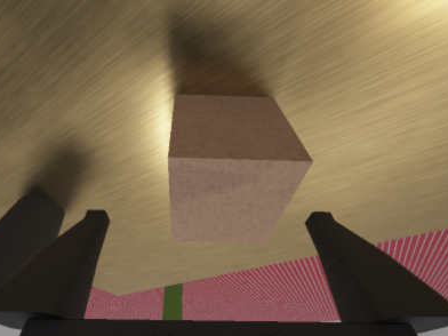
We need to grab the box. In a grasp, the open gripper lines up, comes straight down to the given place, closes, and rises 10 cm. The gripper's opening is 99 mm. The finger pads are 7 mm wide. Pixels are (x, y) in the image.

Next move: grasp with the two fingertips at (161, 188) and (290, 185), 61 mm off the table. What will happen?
It's held firmly, and lifts cleanly.
